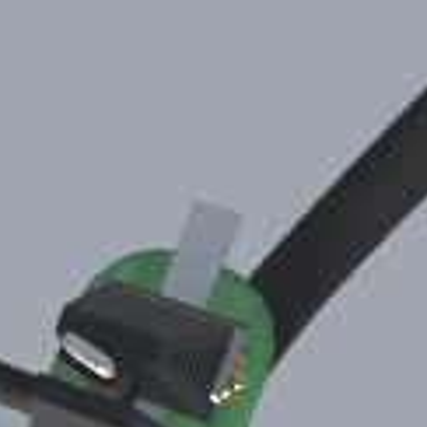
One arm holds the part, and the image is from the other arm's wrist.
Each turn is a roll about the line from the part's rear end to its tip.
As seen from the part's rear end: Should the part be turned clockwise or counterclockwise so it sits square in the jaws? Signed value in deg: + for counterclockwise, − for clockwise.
-14
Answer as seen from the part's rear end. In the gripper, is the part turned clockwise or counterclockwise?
Counterclockwise
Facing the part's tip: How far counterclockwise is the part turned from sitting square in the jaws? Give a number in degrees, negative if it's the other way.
-14
